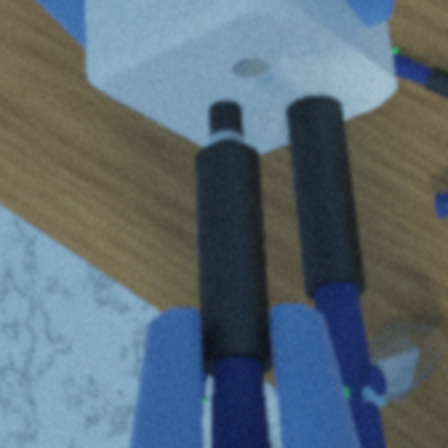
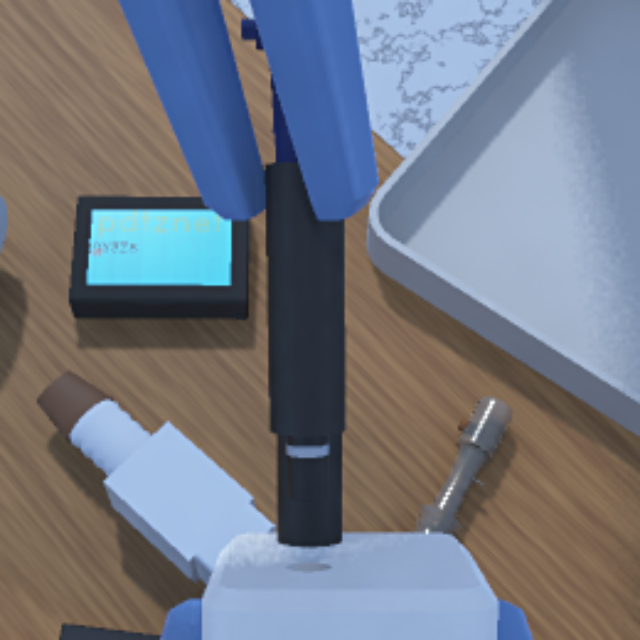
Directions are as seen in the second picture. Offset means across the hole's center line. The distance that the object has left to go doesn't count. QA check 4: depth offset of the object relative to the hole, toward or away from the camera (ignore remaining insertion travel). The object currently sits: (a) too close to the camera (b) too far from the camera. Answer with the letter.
a

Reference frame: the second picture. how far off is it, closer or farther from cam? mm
closer, 6 mm

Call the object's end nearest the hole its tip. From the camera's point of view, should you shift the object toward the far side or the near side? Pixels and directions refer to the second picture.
The far side

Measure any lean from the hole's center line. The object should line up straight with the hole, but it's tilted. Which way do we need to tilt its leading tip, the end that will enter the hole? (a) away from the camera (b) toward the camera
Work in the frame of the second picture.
b

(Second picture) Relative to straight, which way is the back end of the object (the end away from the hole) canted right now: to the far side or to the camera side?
Camera side

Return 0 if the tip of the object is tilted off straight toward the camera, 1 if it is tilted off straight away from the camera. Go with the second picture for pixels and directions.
1
